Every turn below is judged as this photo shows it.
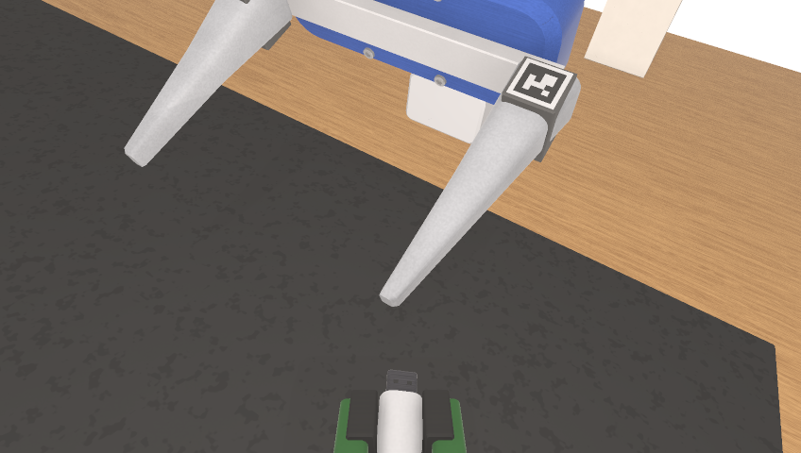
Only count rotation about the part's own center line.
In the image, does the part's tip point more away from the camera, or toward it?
away
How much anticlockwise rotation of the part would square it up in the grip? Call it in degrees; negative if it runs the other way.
+9
